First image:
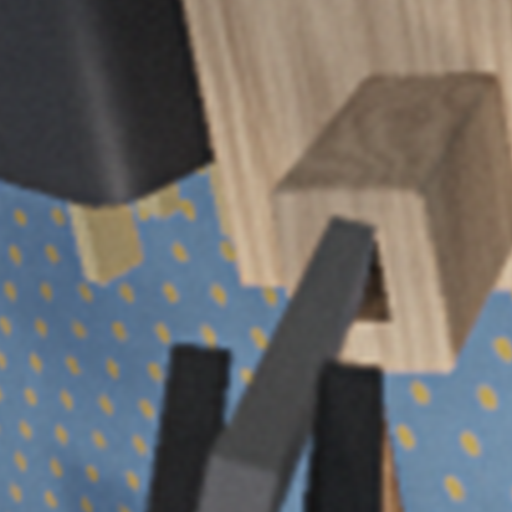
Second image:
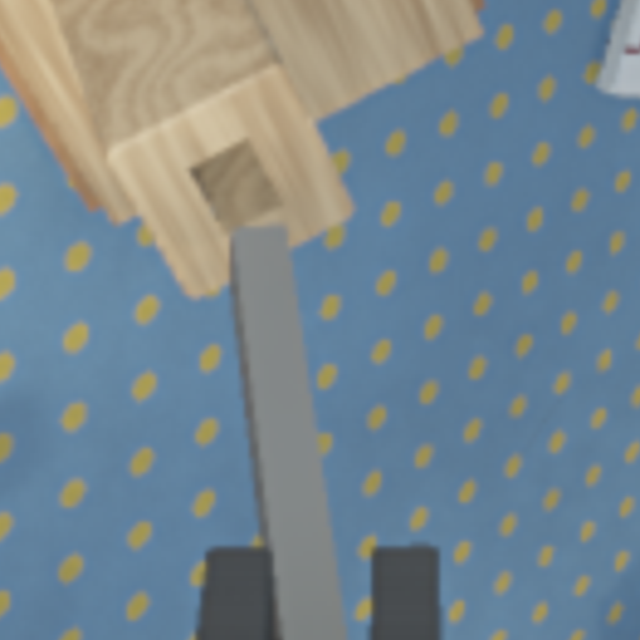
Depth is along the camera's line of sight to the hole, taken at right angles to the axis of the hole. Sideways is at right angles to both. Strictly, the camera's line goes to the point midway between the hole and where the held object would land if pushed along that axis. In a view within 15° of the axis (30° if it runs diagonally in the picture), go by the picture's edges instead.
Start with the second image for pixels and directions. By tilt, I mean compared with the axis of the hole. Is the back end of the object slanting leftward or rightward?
It slants leftward.
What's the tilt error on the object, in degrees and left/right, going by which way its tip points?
13° right
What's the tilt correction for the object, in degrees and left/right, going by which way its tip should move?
13° left
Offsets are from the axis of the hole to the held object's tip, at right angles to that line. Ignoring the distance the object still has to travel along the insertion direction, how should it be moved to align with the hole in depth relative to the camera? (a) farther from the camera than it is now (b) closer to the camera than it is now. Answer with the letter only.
b
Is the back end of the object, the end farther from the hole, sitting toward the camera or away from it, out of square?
Away from it
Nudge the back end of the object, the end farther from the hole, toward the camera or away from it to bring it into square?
Toward the camera
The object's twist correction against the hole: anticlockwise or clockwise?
The twist correction is anticlockwise.
